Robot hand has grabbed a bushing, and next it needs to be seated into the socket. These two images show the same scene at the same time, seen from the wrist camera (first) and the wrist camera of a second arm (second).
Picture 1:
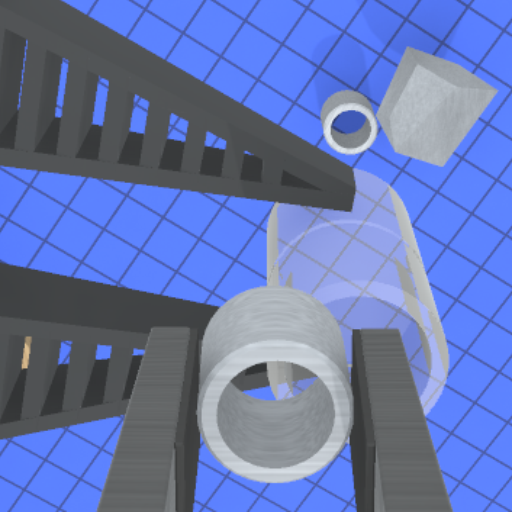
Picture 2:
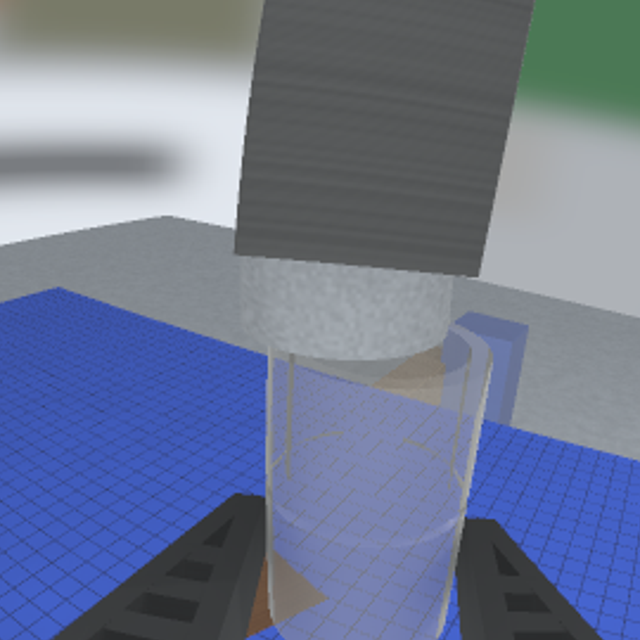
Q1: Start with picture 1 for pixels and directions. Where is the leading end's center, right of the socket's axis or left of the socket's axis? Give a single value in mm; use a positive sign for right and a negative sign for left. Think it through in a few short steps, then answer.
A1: Leading end at [272, 351], socket at [357, 363]
Gap along the axis ≈ 7.3 mm
Pushed straight in, it lands at [272, 327]
Its miss has a component of 82.0 px left
Scale that way ≈ 6.13 px/mm
Offset = 82.0 / 6.13 = 13.4 mm
So: -13.4
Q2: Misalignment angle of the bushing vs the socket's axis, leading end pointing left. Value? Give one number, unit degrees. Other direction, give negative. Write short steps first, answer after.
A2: Leading end at [272, 351]
10 mm back along its center line: [274, 387]
If it were straight, that would be at [273, 389]
The difference has a component of 1.4 px right
At about 6.82 px/mm, that's 1.4 / 6.82 = 0.2 mm
Its back end leans asin(0.2 / 10) = 1° that way, so its leading end points left
So: 1
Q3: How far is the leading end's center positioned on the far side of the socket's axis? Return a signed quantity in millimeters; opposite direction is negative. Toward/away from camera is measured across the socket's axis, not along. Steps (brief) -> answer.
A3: Picture 1: leading end at [272, 351], socket at [357, 363]
Picture 2: leading end at [344, 320], socket at [381, 340]
Let g be the gap along the axis, d the offset away from picture 1's camera, and s the offset to the right in picture 1
s ≈ -13.4 mm
In picture 1 it looks -3.4 mm out along the axis: 0.53 g + 0.84 d + 0.06 s = -3.4
In picture 2 it looks 1.6 mm out along the axis: 0.94 g + 0.09 d + 0.34 s = 1.6
Solving: g = 7.3 mm, d = -7.7 mm
So: -7.7
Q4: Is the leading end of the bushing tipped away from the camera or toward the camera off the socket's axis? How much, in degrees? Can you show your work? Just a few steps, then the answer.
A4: Leading end at [272, 351]
10 mm back along its center line: [274, 387]
If it were straight, that would be at [273, 389]
The difference has a component of 2.2 px toward the camera
At about 6.09 px/mm, that's 2.2 / 6.09 = 0.4 mm
Its back end leans asin(0.4 / 10) = 2° that way, so its leading end points away from the camera
So: away, 2 degrees
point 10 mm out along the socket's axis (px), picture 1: [363, 400]
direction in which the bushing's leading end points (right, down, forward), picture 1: [-0.02, -0.19, 0.98]
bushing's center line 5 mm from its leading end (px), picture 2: [346, 275]
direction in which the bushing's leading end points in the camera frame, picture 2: [-0.11, 0.94, 0.32]
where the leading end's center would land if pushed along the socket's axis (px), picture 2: [338, 383]
